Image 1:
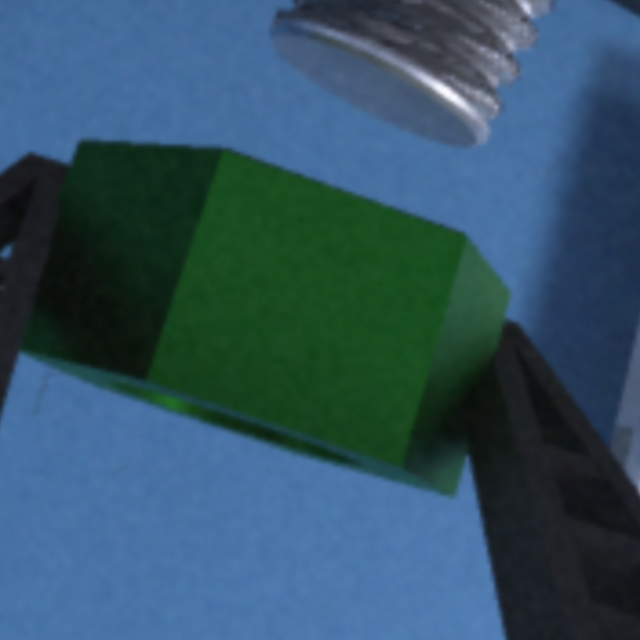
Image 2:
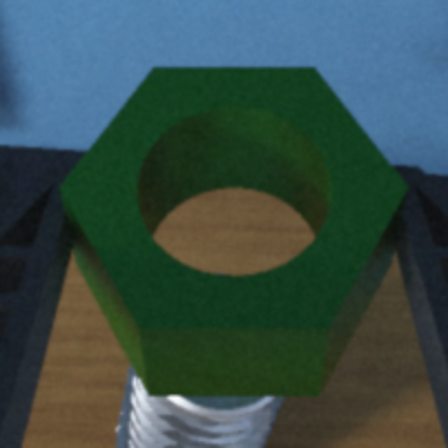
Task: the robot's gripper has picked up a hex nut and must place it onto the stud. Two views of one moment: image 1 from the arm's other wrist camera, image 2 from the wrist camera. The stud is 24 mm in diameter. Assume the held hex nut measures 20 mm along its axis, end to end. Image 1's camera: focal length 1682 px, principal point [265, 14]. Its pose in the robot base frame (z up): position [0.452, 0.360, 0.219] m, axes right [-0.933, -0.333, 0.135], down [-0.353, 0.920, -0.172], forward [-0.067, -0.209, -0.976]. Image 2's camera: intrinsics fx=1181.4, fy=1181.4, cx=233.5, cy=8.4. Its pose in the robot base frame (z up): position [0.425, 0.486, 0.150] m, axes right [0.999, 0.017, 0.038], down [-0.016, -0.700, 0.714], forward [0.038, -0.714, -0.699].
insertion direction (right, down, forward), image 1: [0.46, -0.86, 0.22]
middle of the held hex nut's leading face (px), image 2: [234, 264]
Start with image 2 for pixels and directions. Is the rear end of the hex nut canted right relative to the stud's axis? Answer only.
no
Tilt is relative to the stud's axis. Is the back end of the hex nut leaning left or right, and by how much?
Left, 8°
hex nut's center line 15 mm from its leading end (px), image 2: [234, 208]
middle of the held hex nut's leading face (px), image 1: [299, 215]
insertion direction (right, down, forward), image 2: [-0.16, 0.70, 0.70]
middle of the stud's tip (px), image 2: [218, 339]
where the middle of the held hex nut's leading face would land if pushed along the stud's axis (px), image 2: [219, 312]
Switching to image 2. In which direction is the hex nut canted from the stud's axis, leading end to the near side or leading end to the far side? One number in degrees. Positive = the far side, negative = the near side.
7
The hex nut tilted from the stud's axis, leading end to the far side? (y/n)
yes
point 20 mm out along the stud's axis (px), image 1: [275, 279]
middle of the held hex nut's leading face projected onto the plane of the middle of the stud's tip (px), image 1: [361, 96]
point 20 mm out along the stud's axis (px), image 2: [241, 264]
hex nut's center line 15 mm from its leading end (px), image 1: [251, 366]
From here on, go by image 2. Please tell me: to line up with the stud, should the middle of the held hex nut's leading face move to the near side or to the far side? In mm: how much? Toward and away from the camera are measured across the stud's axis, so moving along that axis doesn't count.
4.3 mm to the near side
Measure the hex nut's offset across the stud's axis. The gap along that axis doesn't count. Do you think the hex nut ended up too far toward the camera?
No
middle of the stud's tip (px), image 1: [372, 91]
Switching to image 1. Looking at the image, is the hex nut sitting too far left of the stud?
Yes
